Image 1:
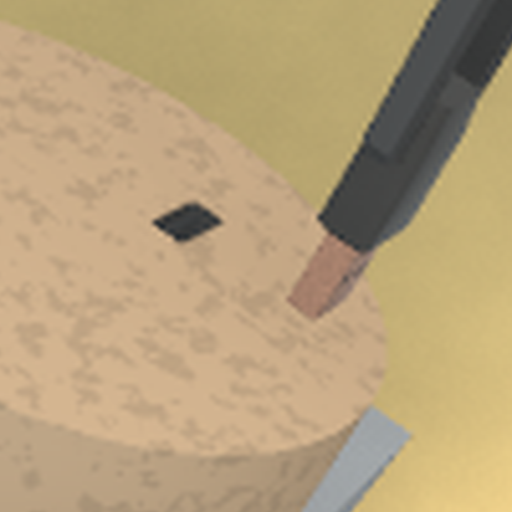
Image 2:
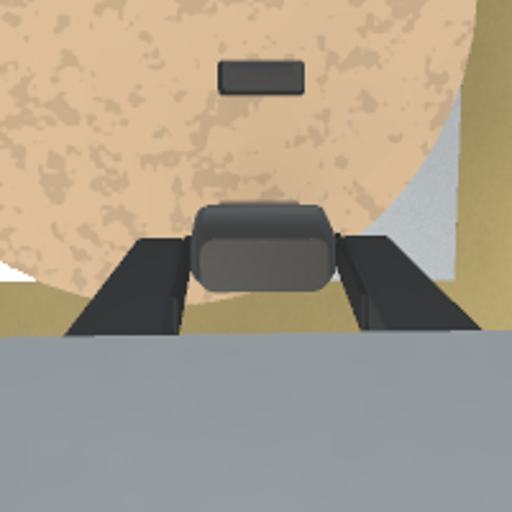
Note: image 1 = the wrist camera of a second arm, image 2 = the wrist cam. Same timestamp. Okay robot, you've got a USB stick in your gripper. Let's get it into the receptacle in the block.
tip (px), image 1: [316, 300]
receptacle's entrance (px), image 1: [188, 221]
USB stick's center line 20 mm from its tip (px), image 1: [393, 173]
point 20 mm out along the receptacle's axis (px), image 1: [255, 96]
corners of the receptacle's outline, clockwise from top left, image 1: [149, 221], [194, 200], [225, 221], [181, 245]
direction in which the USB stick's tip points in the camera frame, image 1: [-0.44, 0.83, 0.35]
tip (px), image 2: [259, 215]
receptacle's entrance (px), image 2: [261, 78]
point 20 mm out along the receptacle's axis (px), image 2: [256, 87]
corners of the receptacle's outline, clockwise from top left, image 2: [217, 60], [304, 60], [304, 96], [218, 96]
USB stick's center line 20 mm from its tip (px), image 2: [262, 243]
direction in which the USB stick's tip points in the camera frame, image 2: [-0.04, -0.24, 0.97]
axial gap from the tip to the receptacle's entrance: 1.7 mm
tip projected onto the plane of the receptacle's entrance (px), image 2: [259, 213]
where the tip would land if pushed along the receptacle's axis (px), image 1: [310, 311]
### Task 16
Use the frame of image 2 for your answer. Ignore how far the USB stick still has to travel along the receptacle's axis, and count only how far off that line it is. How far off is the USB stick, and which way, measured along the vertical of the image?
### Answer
20.3 mm toward the bottom
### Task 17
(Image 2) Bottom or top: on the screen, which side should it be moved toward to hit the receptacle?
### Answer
top
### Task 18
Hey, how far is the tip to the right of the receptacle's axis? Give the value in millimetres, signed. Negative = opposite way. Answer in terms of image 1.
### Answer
19.6
